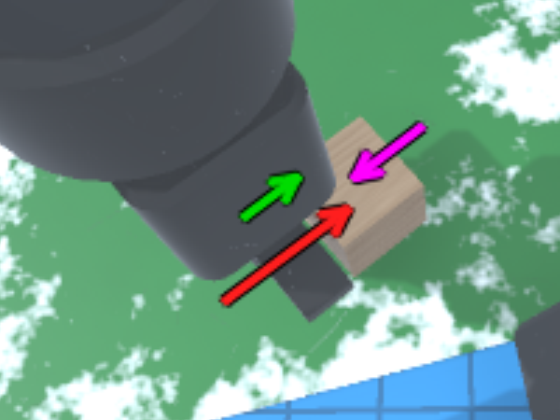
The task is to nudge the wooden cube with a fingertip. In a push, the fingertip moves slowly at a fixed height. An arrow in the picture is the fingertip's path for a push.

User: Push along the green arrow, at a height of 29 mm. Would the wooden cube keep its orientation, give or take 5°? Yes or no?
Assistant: No

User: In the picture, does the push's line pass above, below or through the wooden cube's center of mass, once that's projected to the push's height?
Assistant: Above it

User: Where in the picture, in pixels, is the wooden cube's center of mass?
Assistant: (357, 198)

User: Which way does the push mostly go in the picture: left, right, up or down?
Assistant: right

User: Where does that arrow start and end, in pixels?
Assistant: From (244, 216) to (297, 177)
